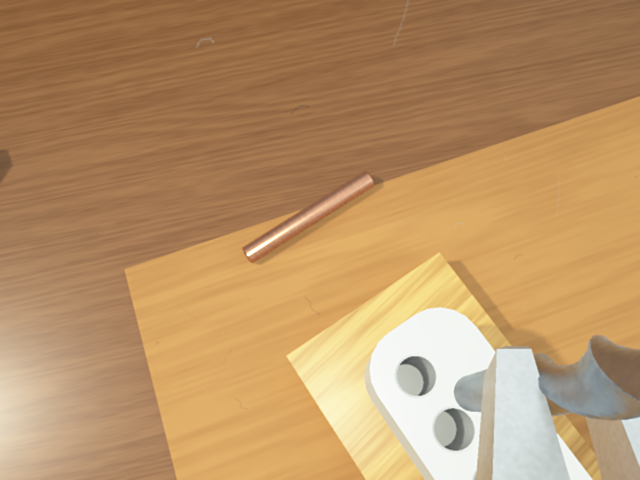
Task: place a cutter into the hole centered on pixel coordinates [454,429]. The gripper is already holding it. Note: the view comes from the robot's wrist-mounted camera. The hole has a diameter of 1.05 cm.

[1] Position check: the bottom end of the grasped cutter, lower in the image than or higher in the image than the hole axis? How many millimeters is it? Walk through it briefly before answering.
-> Leading end at (471,393), hole at (454,429)
Gap along the axis ≈ 15.9 mm
Pushed straight in, it lands at (457,396)
Its miss has a component of 33.3 px toward the top of the picture
Scale that way ≈ 4.05 px/mm
Offset = 33.3 / 4.05 = 8.2 mm
=> higher, 8.2 mm

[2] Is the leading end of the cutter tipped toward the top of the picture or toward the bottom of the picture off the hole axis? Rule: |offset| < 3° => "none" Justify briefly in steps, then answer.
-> Leading end at (471,393)
50 mm back along its center line: (527,386)
If it were straight, that would be at (545,377)
The difference has a component of 9.0 px toward the bottom of the picture
At about 6.87 px/mm, that's 9.0 / 6.87 = 1.3 mm
Its rear end leans asin(1.3 / 50) = 1° that way, so its leading end points toward the top of the picture
=> none

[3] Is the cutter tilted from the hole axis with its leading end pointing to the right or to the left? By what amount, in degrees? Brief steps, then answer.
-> Leading end at (471,393)
50 mm back along its center line: (527,386)
If it were straight, that would be at (545,377)
The difference has a component of 19.3 px to the left
At about 6.71 px/mm, that's 19.3 / 6.71 = 2.9 mm
Its rear end leans asin(2.9 / 50) = 3° that way, so its leading end points to the right
=> right, 3°

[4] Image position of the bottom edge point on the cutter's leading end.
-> (472,408)

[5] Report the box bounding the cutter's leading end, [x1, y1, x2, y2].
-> [456, 378, 485, 408]

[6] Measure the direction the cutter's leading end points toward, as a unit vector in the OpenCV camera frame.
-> [0.08, 0.28, 0.96]

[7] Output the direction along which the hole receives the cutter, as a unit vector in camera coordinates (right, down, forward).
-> [0.03, 0.30, 0.95]

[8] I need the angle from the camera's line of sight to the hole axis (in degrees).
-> 11°

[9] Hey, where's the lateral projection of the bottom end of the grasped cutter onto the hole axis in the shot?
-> (468,430)

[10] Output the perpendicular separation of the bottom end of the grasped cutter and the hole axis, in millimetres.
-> 8.3 mm
